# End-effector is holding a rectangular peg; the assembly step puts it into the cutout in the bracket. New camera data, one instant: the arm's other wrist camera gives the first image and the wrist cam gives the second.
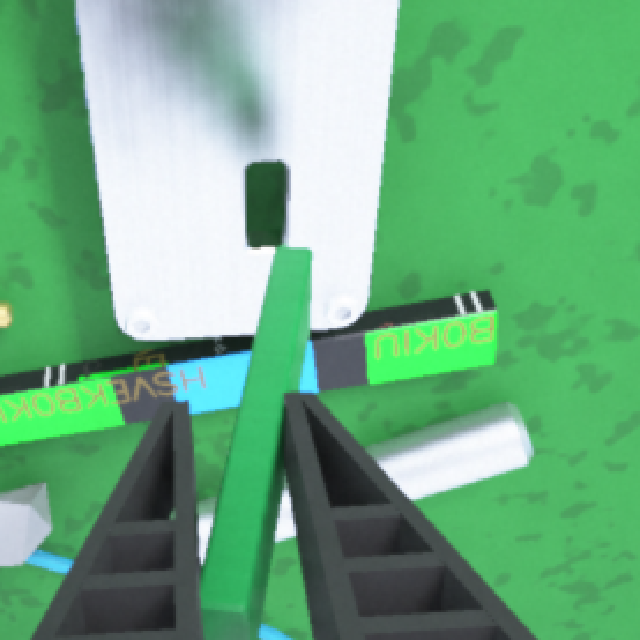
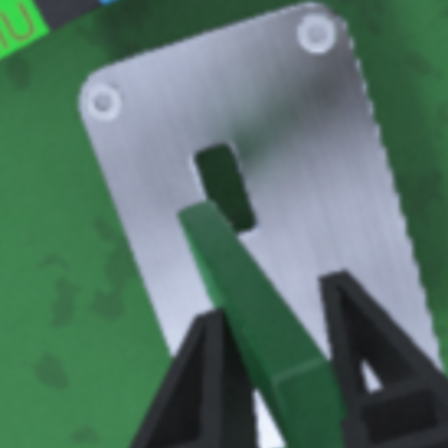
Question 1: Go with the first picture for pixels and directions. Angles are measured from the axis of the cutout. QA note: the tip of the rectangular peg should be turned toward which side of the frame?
Left

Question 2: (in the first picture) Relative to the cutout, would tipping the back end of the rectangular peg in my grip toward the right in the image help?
Yes

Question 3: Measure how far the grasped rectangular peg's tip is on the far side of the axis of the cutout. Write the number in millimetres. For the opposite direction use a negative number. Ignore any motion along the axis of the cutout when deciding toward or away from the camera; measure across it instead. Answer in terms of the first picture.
-1.2

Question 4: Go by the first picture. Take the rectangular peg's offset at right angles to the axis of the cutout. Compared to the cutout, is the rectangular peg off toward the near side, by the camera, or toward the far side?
Toward the near side, 1.2 mm.

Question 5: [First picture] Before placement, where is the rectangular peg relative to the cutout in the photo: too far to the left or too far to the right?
It's too far to the right.

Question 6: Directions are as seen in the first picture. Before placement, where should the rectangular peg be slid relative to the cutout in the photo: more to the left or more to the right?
It should be slid more to the left.

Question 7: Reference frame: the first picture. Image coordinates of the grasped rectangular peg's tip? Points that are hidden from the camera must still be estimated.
(293, 288)

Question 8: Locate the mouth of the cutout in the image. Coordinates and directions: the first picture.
(266, 208)

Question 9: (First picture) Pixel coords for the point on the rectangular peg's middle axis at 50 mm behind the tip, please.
(249, 514)

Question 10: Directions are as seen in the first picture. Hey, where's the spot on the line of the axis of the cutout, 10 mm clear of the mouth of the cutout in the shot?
(271, 238)

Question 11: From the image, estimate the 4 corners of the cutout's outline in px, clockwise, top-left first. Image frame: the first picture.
(244, 165), (288, 162), (285, 249), (245, 251)

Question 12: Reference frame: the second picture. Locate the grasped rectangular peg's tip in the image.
(209, 249)

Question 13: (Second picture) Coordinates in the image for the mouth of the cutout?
(225, 192)

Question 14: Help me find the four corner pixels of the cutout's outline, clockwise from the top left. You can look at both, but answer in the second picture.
(190, 153), (229, 141), (259, 229), (220, 241)

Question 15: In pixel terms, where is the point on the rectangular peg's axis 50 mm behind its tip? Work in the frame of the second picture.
(277, 361)

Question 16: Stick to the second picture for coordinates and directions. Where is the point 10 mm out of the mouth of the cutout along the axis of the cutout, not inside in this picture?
(222, 206)

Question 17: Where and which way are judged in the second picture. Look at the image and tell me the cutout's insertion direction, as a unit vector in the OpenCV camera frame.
[0.06, -0.43, 0.90]

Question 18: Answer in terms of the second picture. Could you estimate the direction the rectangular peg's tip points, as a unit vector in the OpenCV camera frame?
[-0.15, -0.37, 0.92]

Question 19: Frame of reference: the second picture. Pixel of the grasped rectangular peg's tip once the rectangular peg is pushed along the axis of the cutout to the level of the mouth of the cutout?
(218, 202)

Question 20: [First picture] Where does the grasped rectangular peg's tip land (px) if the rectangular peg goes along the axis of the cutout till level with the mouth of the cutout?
(276, 200)

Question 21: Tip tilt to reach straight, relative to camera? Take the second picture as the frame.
5° toward the camera.

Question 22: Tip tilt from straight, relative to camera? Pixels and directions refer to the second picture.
5° away from the camera.

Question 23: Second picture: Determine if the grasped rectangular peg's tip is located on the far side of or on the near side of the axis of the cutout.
far side

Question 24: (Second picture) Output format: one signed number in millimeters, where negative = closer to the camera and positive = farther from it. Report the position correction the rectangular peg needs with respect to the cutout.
-2.3
